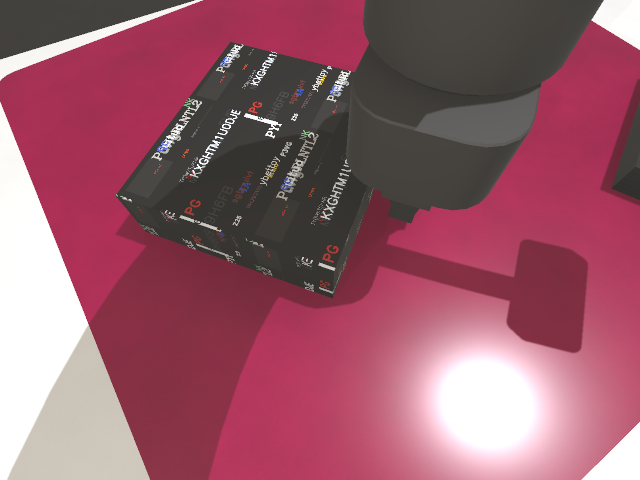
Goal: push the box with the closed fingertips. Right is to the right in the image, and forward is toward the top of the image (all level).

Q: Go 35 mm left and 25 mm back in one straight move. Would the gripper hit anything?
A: Yes
